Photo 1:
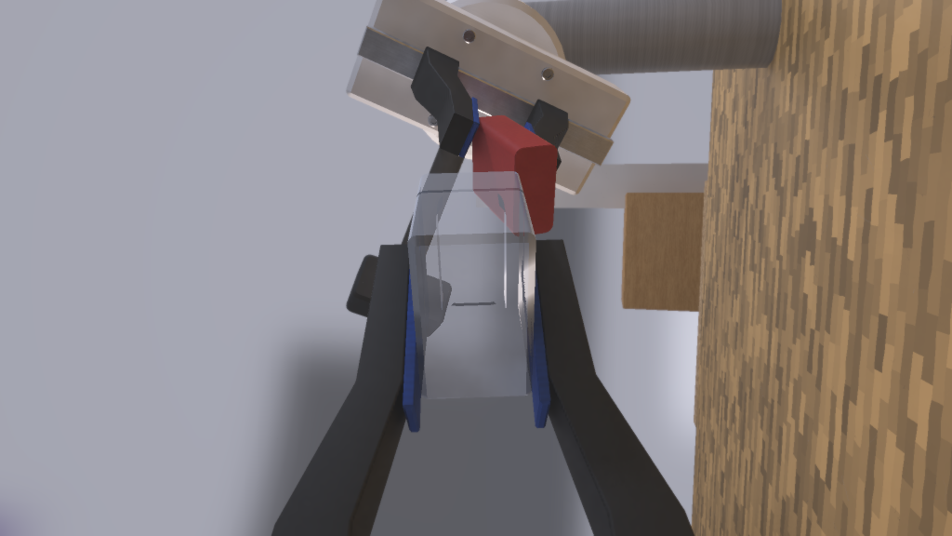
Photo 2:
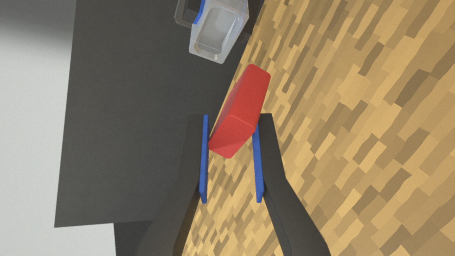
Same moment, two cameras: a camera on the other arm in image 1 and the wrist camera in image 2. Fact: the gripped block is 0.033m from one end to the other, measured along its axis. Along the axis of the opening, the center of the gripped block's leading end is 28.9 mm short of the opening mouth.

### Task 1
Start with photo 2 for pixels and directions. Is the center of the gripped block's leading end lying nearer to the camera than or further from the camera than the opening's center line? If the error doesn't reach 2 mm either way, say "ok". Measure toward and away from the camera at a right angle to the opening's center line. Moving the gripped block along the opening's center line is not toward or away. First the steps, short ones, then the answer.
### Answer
Photo 2: leading end at [248, 86], opening at [217, 35]
Photo 1: leading end at [535, 192], opening at [471, 245]
Let g be the gap along the axis, d the offset away from photo 2's camera, and s the offset to the right in photo 2
s ≈ 14.5 mm
In photo 2 it looks 22.0 mm out along the axis: 0.57 g + 0.82 d - 0.07 s = 22.0
In photo 1 it looks 16.6 mm across the axis (right is positive): 0.45 d + 0.89 s = 16.6
Solving: g = 28.6 mm, d = 8.2 mm
=> Further
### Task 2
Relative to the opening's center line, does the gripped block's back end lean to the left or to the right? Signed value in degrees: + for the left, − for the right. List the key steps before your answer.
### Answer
Leading end at [248, 86]
30 mm back along its center line: [231, 132]
If it were straight, that would be at [252, 140]
The difference has a component of 20.9 px to the left
At about 2.55 px/mm, that's 20.9 / 2.55 = 8.2 mm
Its back end leans asin(8.2 / 30) = 16° that way, so its leading end points to the right
=> 16
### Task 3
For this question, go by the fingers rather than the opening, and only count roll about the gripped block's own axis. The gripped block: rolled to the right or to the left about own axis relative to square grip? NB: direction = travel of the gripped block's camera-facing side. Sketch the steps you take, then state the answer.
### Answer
Across its leading end, its midline runs from [237, 80] to [259, 92]
Square in the fingers, that would run from [236, 84] to [261, 88]
So it's rolled about 26° to the right
=> Right
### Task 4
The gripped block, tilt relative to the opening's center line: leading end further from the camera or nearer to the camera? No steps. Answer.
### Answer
Further
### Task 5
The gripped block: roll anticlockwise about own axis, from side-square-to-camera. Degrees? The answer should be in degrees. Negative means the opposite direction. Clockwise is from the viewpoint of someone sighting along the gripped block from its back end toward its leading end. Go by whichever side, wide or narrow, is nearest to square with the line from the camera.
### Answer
-12
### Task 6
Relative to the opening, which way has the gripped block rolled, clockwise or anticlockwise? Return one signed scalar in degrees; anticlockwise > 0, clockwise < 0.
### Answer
1
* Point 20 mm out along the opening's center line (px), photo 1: [470, 210]
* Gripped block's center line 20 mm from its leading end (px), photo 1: [506, 169]
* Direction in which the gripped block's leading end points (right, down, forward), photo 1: [0.32, 0.44, -0.84]
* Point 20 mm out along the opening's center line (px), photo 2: [216, 61]
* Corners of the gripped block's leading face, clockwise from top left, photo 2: [249, 61], [273, 75], [247, 108], [227, 97]
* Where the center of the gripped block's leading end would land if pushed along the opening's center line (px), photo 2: [245, 47]
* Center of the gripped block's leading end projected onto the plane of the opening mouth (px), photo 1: [550, 240]
